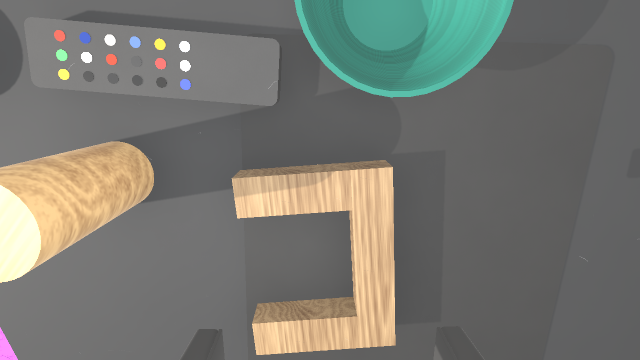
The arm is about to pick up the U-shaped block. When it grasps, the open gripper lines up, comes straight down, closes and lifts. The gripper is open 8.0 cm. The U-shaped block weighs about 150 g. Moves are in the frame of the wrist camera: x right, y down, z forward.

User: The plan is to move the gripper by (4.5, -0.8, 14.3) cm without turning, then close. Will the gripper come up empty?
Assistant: No.

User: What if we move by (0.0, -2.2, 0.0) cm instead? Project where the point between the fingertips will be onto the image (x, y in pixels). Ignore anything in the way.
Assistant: (329, 290)

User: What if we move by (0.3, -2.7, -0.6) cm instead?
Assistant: (338, 282)

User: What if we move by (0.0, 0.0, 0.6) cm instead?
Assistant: (328, 339)

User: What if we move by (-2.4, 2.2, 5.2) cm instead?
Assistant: (281, 338)

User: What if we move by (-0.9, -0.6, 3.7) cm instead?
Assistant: (309, 297)

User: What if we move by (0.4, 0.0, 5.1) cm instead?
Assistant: (333, 299)

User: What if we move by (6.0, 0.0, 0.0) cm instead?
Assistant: (487, 348)
